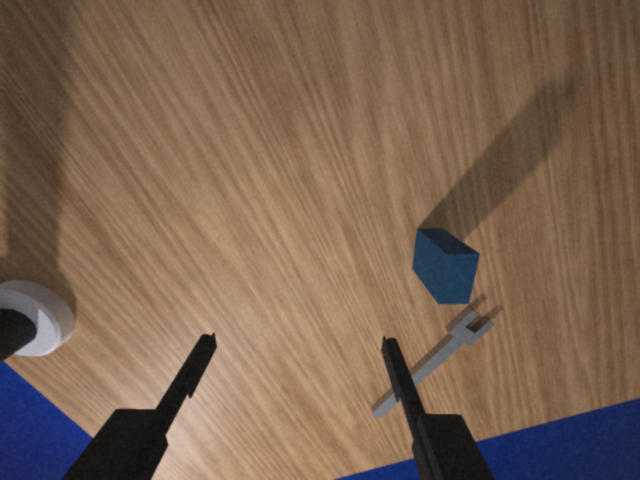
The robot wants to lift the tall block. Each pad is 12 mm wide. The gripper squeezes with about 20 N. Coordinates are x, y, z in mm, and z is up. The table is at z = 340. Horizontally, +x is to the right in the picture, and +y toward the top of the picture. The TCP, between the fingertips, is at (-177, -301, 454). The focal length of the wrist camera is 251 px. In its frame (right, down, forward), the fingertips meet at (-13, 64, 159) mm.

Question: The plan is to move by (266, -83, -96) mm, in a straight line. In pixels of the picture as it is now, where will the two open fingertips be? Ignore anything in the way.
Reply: (500, 336) and (594, 338)

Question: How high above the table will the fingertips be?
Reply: 18 mm

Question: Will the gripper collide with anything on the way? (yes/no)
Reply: no
